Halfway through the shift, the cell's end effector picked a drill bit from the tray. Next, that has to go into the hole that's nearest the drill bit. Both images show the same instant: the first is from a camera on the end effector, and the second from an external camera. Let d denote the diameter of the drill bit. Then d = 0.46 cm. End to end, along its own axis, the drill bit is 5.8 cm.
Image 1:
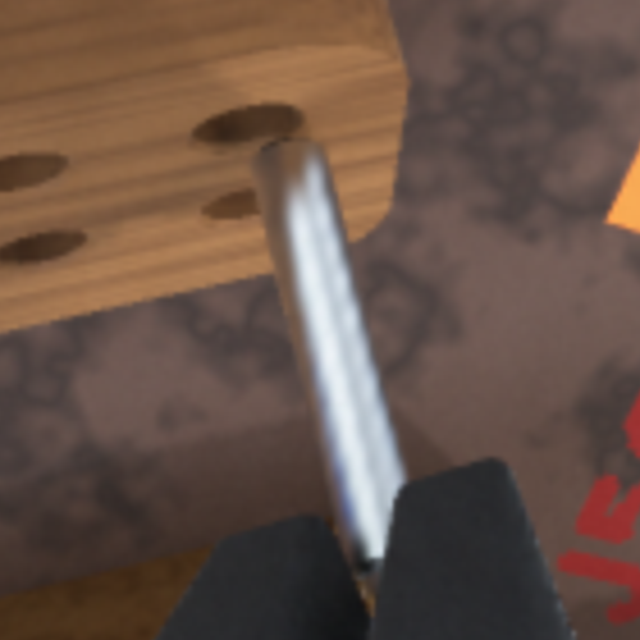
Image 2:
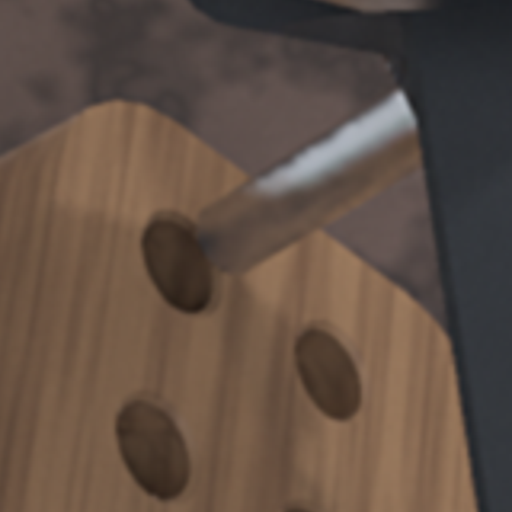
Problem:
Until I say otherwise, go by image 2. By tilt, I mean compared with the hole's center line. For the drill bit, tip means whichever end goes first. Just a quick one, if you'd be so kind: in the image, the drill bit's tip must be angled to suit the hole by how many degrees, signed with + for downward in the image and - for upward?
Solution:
-3°
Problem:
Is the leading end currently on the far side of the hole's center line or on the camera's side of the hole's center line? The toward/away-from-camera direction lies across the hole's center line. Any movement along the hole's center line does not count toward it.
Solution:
far side
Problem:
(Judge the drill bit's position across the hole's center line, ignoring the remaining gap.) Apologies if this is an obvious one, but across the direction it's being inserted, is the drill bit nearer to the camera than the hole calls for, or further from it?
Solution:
further
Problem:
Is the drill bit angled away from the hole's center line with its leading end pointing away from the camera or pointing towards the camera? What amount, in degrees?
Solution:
away, 4 deg
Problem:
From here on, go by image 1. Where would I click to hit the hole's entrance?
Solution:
(246, 129)
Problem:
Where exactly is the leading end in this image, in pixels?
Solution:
(286, 151)
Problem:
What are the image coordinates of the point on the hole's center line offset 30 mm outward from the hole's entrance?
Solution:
(373, 632)
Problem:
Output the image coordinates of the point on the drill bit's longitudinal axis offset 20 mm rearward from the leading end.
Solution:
(364, 470)
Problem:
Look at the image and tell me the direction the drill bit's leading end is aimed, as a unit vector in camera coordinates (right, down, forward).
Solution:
[-0.24, -0.93, 0.28]
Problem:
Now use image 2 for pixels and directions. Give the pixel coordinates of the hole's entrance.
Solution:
(182, 263)
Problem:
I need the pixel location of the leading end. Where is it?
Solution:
(220, 242)
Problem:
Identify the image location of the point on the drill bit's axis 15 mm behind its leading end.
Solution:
(393, 138)
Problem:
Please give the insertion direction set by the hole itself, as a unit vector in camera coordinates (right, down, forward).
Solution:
[-0.74, 0.38, 0.56]
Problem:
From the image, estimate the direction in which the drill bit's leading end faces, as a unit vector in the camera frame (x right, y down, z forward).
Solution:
[-0.67, 0.41, 0.61]
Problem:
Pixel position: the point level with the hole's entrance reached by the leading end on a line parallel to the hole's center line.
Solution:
(205, 250)
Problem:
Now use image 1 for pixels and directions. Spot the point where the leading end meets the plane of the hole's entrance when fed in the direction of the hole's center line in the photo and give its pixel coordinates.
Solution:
(281, 132)
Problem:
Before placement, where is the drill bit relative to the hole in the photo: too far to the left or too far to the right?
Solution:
It's too far to the right.
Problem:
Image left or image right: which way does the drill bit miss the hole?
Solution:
Image right
